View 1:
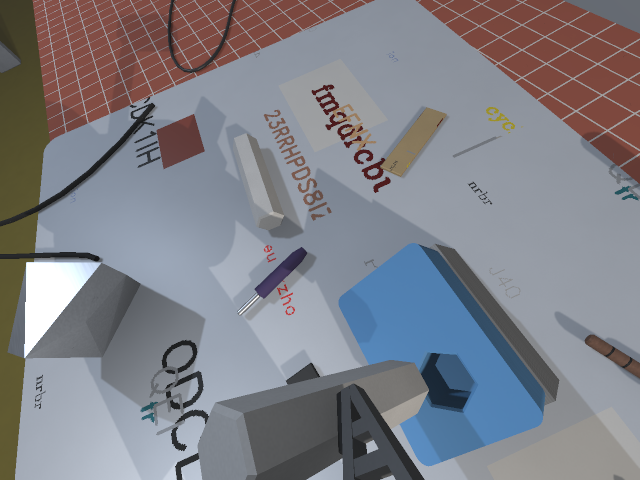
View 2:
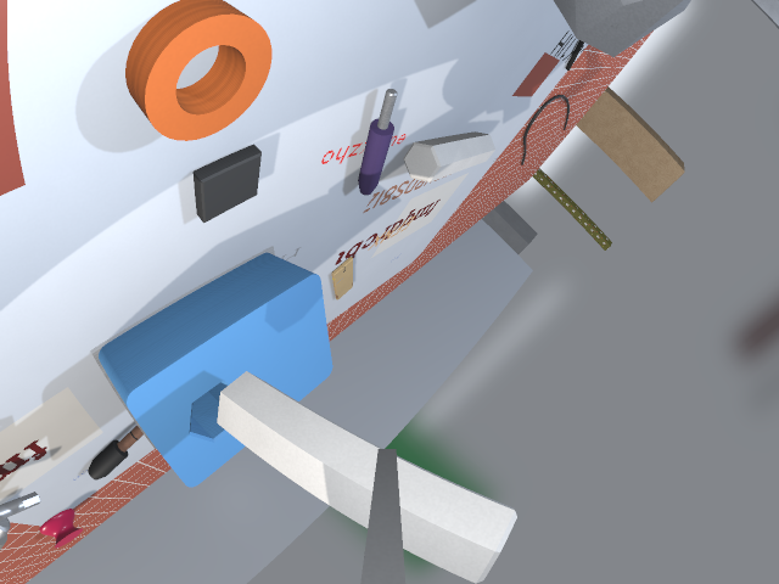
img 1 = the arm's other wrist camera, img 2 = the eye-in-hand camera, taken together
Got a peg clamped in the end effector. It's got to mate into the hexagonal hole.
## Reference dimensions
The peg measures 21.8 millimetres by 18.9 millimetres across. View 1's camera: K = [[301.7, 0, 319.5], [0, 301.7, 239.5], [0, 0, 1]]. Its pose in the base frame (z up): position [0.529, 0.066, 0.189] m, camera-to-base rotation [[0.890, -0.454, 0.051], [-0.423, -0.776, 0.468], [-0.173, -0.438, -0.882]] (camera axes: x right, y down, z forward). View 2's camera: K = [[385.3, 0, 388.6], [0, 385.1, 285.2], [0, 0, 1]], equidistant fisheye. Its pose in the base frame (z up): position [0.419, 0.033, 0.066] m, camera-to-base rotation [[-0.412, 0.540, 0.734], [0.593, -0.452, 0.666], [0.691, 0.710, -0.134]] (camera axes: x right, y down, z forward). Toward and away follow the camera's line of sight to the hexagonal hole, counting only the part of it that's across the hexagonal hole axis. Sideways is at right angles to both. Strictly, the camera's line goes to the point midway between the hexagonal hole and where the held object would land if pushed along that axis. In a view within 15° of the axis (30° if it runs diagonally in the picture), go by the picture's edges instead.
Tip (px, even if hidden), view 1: (404, 384)
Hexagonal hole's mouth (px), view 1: (443, 380)
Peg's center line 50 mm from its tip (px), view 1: (329, 415)
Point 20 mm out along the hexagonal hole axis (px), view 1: (428, 392)
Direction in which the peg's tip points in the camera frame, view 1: [0.65, 0.17, 0.74]
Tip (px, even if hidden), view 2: (239, 400)
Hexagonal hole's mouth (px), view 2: (218, 413)
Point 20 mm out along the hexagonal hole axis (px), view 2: (252, 445)
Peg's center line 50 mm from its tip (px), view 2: (370, 483)
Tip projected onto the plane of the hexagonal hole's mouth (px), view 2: (220, 382)
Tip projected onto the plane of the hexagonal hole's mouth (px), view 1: (414, 378)
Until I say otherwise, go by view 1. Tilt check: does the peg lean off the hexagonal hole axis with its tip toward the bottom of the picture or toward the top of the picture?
Down
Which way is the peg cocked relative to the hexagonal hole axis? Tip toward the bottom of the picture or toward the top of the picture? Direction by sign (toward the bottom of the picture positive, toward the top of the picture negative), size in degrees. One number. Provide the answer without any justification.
+2.5
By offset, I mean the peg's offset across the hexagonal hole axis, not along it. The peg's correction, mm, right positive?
12.6 mm
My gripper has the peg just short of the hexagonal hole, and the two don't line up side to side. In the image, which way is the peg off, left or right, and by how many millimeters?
Left, 12.6 mm
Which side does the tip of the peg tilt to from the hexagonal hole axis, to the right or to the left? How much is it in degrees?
Right, 3.3°
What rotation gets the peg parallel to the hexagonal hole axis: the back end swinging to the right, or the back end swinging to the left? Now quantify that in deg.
Right, 3.3°
